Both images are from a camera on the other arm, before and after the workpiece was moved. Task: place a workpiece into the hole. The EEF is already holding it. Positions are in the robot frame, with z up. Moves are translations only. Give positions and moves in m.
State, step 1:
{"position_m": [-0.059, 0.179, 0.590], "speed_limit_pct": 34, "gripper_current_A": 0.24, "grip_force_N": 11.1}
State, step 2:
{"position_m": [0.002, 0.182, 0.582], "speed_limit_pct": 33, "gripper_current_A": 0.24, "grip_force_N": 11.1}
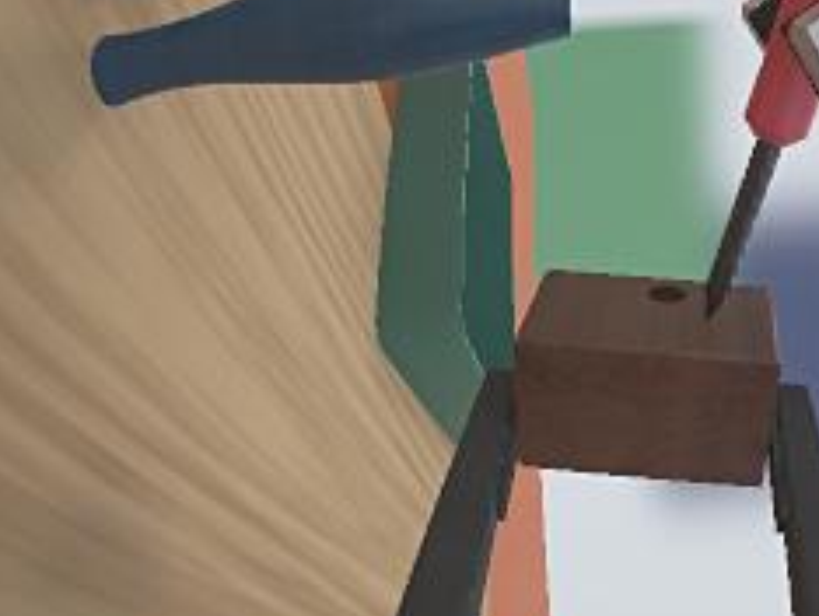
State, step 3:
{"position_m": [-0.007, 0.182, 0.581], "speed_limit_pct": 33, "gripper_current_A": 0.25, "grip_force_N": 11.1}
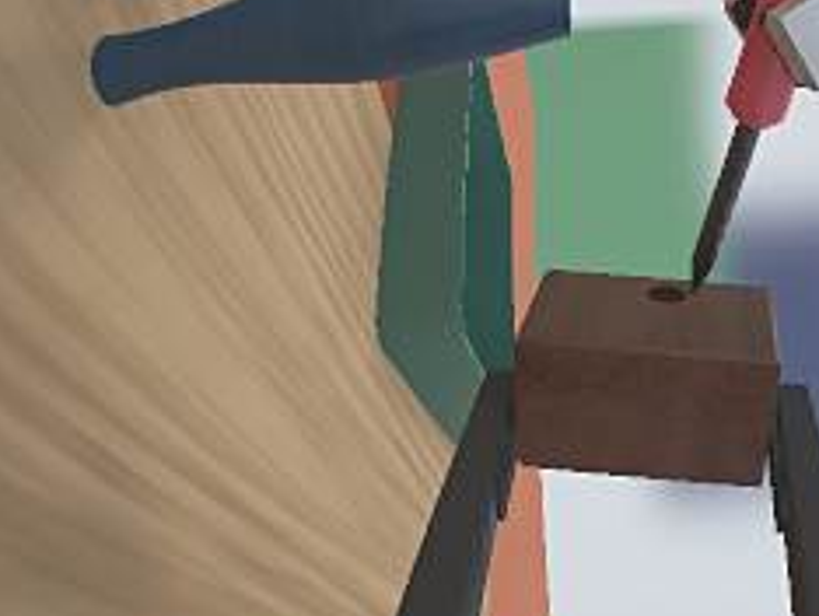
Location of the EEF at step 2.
[0.002, 0.182, 0.582]
